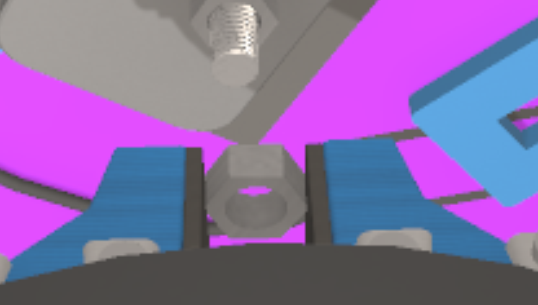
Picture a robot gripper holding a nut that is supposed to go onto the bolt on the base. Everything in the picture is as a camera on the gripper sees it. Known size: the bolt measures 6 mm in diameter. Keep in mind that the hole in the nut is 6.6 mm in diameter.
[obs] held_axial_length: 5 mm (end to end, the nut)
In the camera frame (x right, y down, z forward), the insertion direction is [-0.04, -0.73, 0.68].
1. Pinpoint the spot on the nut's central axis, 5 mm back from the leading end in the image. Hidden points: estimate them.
x=256, y=208

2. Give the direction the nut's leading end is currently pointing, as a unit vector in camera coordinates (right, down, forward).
[-0.04, -0.73, 0.68]

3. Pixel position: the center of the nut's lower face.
x=254, y=173

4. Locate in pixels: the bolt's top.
x=235, y=69

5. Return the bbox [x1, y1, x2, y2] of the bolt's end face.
[210, 51, 259, 87]

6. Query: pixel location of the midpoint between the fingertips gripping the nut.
x=256, y=199

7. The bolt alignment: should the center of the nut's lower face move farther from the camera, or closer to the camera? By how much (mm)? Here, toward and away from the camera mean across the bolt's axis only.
Farther, 1.0 mm

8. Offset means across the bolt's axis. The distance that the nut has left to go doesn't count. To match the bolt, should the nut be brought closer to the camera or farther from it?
Farther

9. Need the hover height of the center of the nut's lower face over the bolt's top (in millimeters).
18.2 mm

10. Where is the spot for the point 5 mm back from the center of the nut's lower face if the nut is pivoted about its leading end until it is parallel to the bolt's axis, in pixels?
x=256, y=208
